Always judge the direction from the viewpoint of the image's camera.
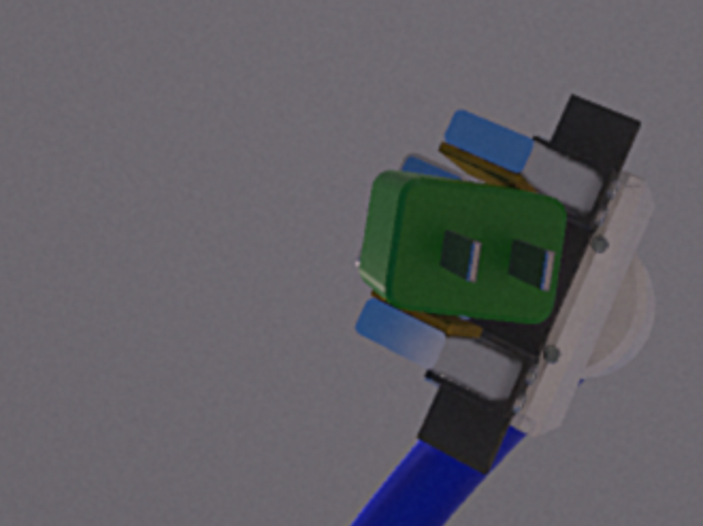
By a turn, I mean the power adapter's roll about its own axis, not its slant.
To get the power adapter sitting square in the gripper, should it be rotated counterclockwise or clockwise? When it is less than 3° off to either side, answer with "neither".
Clockwise
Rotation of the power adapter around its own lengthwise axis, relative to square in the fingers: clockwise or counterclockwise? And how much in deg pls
17° counterclockwise
